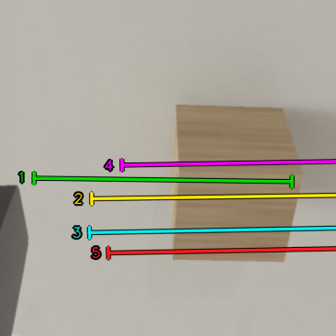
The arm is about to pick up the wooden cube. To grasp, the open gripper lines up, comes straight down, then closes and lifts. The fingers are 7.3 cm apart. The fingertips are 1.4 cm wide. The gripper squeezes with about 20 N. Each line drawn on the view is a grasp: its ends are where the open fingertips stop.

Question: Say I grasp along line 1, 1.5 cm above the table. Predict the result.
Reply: It's held firmly, and lifts cleanly.
